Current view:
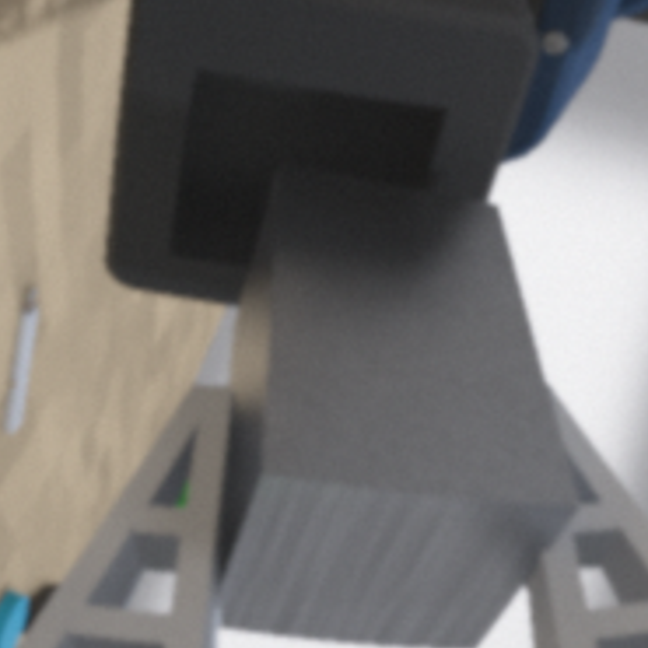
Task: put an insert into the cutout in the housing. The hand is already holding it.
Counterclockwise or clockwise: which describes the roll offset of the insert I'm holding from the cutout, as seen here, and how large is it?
Clockwise, 3.4°.
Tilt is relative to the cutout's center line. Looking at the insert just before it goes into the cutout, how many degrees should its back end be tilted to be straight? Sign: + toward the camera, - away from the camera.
-3.8°
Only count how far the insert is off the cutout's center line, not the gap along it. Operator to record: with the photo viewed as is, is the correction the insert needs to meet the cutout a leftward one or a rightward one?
Leftward
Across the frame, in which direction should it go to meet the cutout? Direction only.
left
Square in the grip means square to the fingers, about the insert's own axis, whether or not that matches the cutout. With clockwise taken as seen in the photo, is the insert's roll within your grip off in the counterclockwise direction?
No
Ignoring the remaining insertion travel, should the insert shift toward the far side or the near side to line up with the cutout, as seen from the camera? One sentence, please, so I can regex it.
It should shift toward the near side.
